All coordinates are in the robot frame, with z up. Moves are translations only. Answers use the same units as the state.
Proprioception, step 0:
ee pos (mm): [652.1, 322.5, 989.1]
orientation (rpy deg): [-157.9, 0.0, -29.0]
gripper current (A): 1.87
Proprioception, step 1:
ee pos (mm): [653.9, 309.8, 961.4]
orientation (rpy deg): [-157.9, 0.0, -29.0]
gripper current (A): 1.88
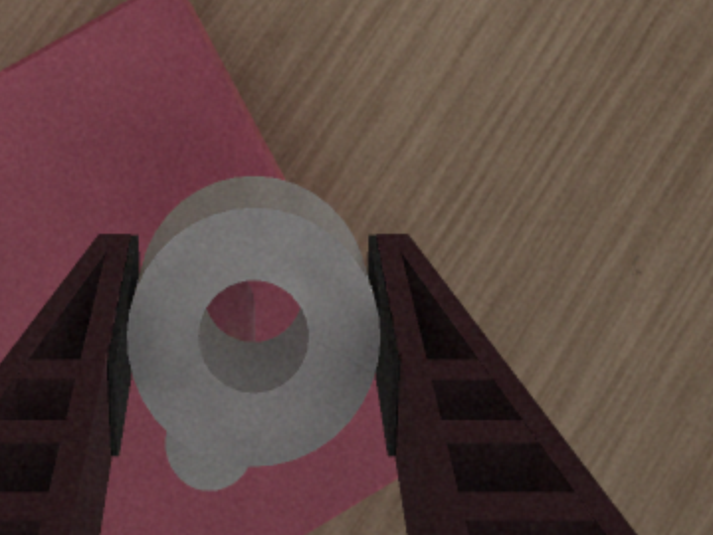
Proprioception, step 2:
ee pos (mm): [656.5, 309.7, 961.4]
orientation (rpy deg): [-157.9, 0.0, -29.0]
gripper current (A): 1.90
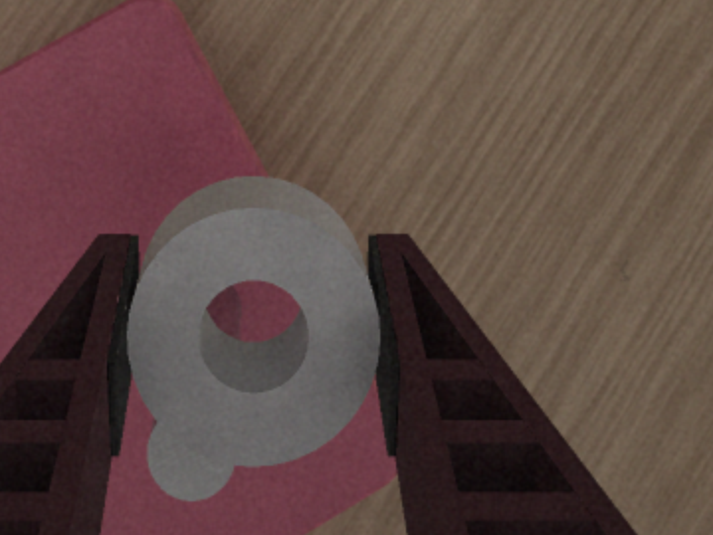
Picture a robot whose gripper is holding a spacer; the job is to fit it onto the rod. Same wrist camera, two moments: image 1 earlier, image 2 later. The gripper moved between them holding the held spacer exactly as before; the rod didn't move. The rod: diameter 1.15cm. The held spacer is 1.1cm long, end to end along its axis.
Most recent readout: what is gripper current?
1.90 A

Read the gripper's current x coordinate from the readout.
656.5
